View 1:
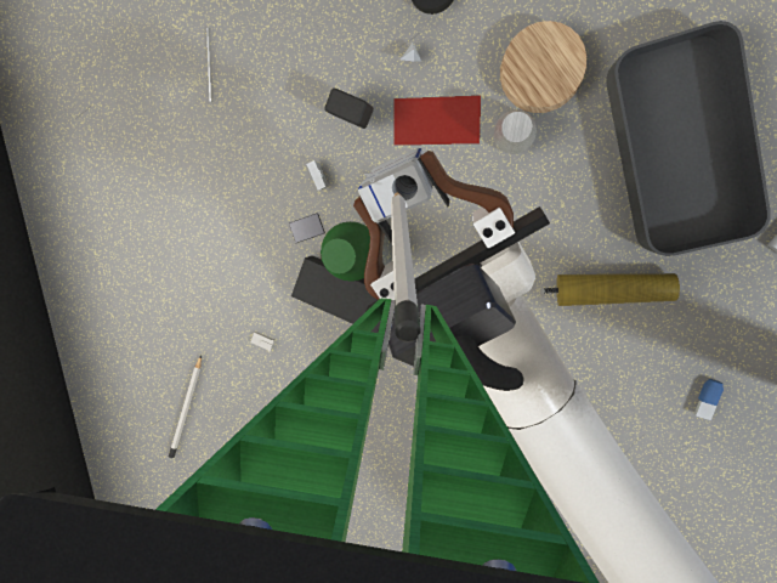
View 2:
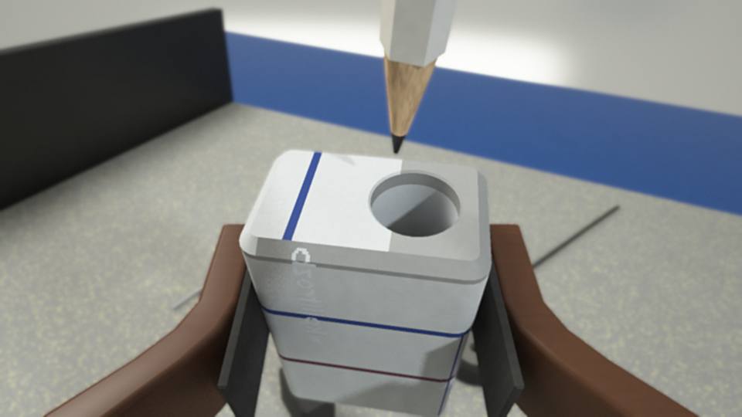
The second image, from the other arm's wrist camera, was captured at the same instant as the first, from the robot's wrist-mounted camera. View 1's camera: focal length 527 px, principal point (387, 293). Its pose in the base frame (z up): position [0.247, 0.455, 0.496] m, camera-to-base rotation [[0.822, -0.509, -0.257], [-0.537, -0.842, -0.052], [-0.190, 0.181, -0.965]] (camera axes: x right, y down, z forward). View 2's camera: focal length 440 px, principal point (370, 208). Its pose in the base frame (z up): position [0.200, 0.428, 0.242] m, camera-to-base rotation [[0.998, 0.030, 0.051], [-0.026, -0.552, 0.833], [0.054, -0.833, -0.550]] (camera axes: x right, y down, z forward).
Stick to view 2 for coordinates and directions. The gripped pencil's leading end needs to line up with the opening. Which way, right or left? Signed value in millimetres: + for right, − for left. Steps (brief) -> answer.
Leading end at (395, 152), opening at (415, 201)
Gap along the axis ≈ 8.4 mm
Pushed straight in, it lands at (393, 194)
Its miss has a component of 22.0 px left
Scale that way ≈ 6.58 px/mm
Offset = 22.0 / 6.58 = 3.3 mm
Answer: 3.3

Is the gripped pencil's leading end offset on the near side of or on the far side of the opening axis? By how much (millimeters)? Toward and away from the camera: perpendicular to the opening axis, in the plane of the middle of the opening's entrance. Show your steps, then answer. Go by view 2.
View 2: leading end at (395, 152), opening at (415, 201)
View 1: leading end at (397, 192), opening at (404, 187)
Let g be the gap along the axis, d the offset away from view 2's camera, and s the offset to the right in view 2
s ≈ -3.3 mm
In view 2 it looks 6.6 mm out along the axis: 0.71 g + 0.71 d + 0.02 s = 6.6
In view 1 it looks 3.7 mm out along the axis: 0.22 g - 0.63 d - 0.75 s = 3.7
Solving: g = 8.4 mm, d = 1.0 mm
Answer: far side, 1.0 mm

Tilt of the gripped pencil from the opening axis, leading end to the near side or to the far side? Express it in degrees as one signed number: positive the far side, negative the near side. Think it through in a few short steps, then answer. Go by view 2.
Leading end at (395, 152)
10 mm back along its center line: (404, 94)
If it were straight, that would be at (398, 88)
The difference has a component of 5.2 px to the near side
At about 4.39 px/mm, that's 5.2 / 4.39 = 1.2 mm
Its rear end leans asin(1.2 / 10) = 7° that way, so its leading end points to the far side
Answer: 7

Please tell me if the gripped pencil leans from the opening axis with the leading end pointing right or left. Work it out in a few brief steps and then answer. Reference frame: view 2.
Leading end at (395, 152)
10 mm back along its center line: (404, 94)
If it were straight, that would be at (398, 88)
The difference has a component of 6.3 px right
At about 8.18 px/mm, that's 6.3 / 8.18 = 0.8 mm
Its rear end leans asin(0.8 / 10) = 5° that way, so its leading end points left
Answer: left
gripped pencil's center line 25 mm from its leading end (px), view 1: (398, 206)
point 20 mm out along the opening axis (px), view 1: (401, 196)
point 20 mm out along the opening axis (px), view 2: (427, 82)
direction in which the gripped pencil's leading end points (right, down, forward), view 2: [-0.06, 0.59, 0.80]
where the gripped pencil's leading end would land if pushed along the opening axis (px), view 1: (398, 188)

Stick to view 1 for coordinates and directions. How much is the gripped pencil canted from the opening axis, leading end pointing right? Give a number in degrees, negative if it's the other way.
-7
